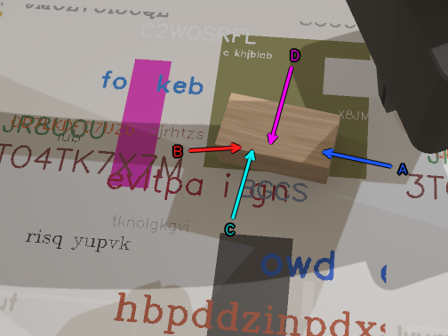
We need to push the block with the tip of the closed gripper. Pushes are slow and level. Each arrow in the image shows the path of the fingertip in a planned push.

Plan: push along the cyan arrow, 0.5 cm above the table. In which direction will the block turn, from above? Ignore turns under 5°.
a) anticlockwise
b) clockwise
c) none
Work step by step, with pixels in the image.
The push goes from [232, 218] to [252, 151].
In the image, it goes mostly up.
The center of mass is at [278, 138]. Projected to the push's height, it's at [278, 144].
The push's line passes left of the center of mass.
Pushing up, left of the center of mass, turns it clockwise.
Answer: b
